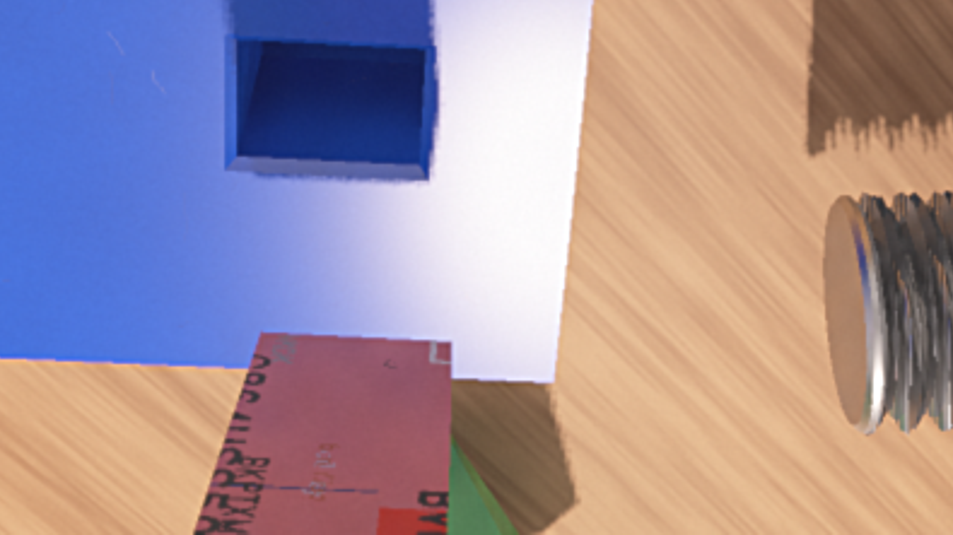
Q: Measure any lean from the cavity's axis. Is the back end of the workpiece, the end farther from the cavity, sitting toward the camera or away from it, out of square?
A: Toward the camera

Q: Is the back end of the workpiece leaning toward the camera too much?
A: Yes

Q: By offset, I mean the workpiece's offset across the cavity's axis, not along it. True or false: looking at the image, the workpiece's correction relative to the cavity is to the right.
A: False

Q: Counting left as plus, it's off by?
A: -5.9 mm

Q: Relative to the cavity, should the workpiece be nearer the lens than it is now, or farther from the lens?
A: Nearer

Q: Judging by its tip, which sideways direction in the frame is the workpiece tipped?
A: Right

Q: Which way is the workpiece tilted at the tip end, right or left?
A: Right

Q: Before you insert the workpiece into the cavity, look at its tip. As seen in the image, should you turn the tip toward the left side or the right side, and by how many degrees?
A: The left side, 2 degrees
